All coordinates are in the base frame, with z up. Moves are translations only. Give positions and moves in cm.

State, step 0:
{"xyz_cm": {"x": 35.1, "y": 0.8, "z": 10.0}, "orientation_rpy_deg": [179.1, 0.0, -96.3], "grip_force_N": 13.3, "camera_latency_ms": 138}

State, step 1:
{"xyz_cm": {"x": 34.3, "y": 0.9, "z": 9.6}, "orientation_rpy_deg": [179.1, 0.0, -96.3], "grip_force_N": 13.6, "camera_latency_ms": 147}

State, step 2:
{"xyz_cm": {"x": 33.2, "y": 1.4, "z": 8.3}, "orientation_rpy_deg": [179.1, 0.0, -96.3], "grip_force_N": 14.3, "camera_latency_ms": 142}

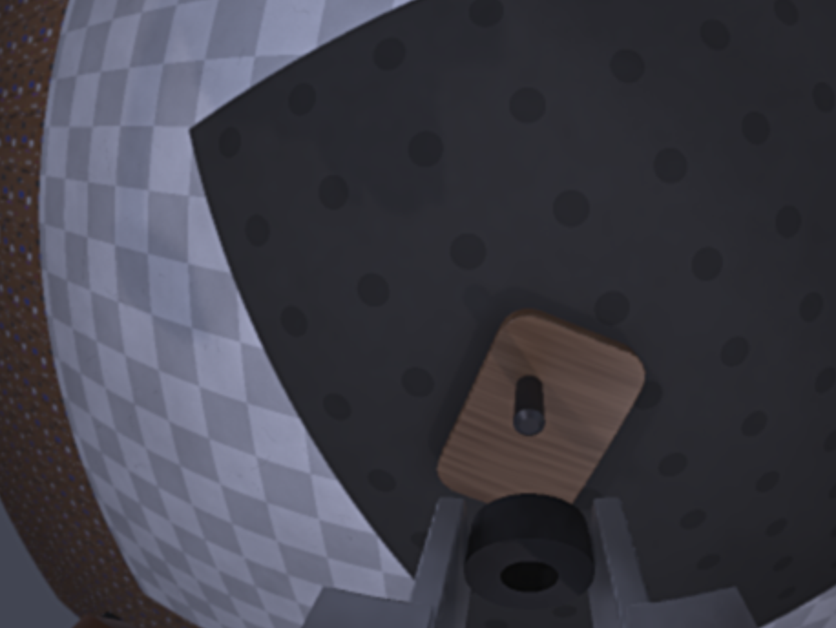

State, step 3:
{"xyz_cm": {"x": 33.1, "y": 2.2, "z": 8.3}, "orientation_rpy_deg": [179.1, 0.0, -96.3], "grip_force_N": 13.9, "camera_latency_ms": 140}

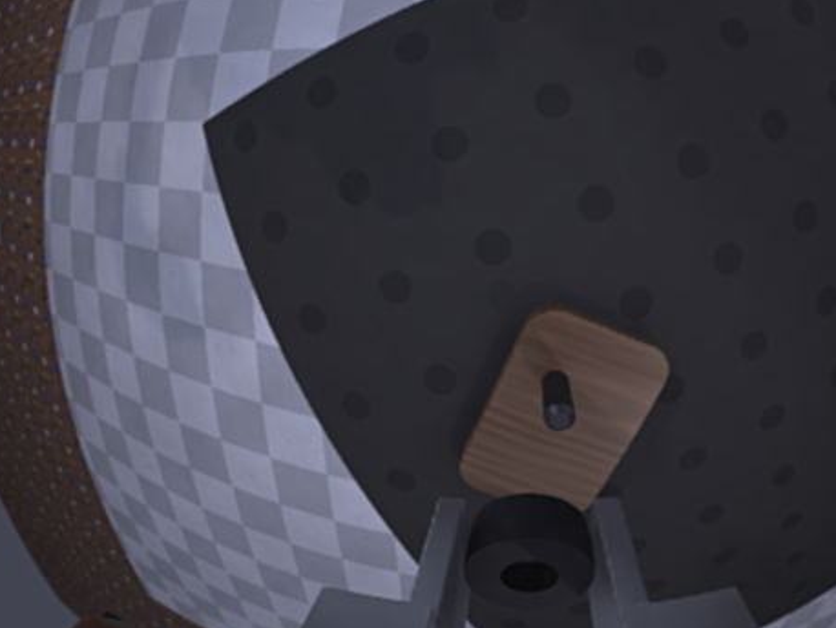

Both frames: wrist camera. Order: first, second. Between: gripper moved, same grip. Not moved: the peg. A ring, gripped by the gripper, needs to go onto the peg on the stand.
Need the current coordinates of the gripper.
{"x": 33.1, "y": 2.2, "z": 8.3}
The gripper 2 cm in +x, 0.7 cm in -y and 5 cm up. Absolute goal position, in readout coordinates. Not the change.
{"x": 35.1, "y": 1.5, "z": 13.3}
